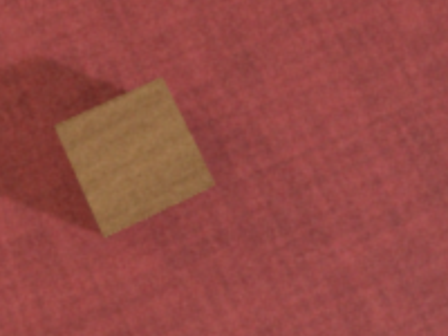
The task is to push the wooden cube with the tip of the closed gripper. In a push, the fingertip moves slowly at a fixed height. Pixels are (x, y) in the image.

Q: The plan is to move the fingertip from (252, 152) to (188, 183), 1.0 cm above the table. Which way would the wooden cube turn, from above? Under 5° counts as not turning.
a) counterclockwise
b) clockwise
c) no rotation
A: b
